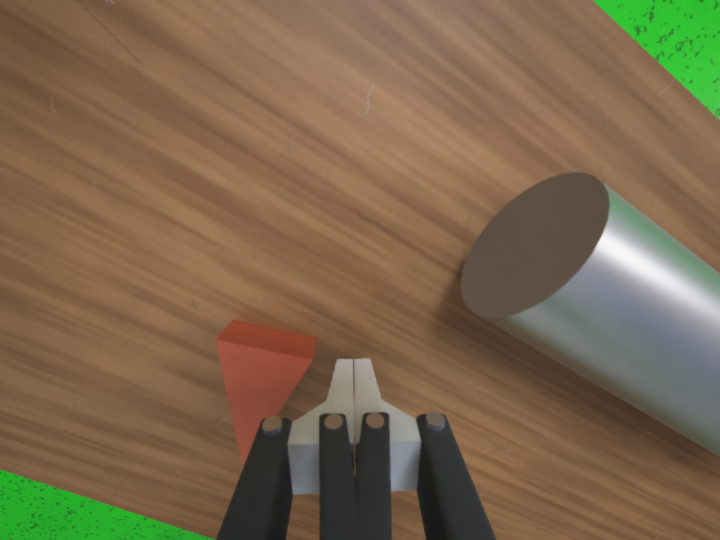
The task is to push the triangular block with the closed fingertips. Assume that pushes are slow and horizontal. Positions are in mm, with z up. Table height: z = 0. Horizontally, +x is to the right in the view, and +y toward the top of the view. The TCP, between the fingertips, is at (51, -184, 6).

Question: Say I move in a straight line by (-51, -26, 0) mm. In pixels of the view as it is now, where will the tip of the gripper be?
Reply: (221, 438)

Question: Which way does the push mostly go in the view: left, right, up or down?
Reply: left

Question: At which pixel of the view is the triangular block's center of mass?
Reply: (262, 379)

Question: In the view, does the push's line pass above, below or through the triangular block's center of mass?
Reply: Below it

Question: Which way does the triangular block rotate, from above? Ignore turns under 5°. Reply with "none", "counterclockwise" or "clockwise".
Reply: clockwise

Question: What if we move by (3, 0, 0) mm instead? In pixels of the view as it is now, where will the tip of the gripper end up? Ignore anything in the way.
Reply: (361, 378)

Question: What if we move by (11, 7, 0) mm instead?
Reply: (383, 362)

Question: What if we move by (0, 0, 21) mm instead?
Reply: (354, 428)
